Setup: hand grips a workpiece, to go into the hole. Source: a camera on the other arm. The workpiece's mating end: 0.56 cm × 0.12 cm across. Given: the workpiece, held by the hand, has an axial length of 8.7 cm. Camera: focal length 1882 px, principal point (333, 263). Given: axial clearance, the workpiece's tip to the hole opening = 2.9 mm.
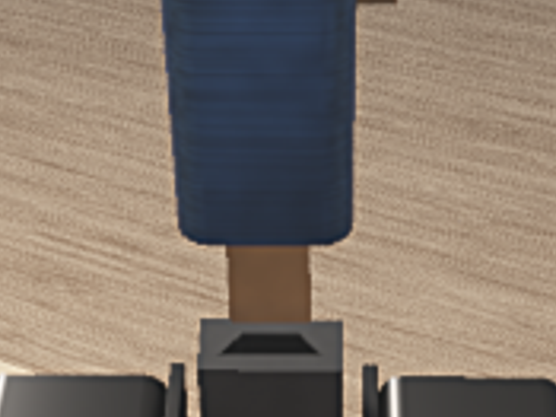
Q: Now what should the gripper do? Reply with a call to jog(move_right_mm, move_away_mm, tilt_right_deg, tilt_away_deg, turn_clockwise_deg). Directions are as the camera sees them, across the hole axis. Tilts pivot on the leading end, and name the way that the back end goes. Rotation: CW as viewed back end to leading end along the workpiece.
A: jog(-0.1, 0.0, 0, 0, 0)
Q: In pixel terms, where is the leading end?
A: (270, 316)
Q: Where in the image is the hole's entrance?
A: (270, 344)
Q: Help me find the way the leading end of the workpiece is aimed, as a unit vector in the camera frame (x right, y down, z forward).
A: [0.00, 0.71, 0.71]
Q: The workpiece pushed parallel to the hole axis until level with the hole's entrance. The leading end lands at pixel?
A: (271, 344)
